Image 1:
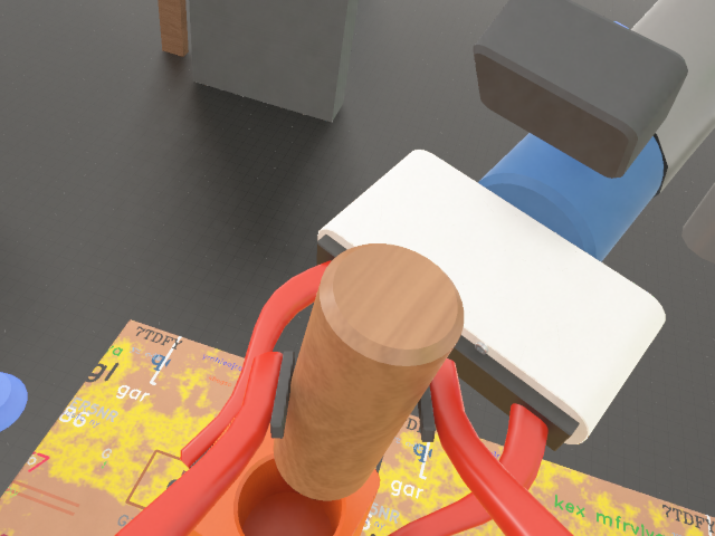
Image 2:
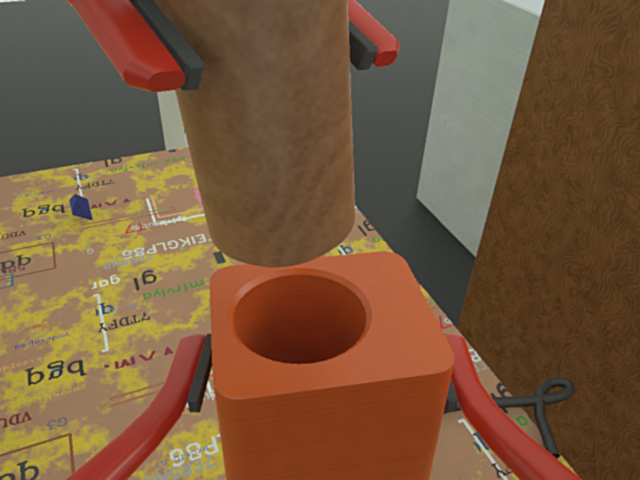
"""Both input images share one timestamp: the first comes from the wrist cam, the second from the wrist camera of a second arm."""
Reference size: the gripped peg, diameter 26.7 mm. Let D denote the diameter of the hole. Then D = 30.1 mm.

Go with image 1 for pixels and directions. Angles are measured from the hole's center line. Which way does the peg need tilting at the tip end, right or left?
Right
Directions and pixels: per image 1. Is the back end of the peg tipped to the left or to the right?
right
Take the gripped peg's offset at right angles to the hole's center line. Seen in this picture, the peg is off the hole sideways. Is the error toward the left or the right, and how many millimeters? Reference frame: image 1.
Toward the right, 7 mm
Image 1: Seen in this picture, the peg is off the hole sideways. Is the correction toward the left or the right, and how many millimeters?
Toward the left, 7 mm
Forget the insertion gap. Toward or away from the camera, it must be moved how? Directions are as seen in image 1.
Toward the camera
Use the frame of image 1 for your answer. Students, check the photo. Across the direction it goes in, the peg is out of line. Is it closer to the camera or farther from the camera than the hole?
Farther
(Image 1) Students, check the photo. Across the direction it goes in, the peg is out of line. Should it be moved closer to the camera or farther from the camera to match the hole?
Closer
